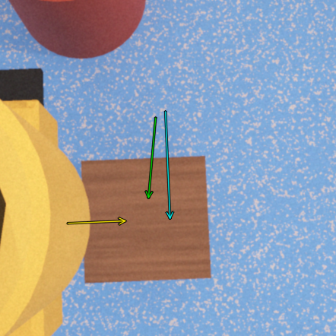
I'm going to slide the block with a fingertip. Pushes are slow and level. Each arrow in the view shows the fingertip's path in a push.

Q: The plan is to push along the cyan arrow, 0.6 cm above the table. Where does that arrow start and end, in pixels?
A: From (165, 111) to (170, 218)

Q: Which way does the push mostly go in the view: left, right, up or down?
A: down

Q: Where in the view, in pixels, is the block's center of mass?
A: (146, 219)

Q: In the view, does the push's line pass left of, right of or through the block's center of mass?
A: Right of it

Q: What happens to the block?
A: It slides, and turns clockwise by about 25° (seen from above).
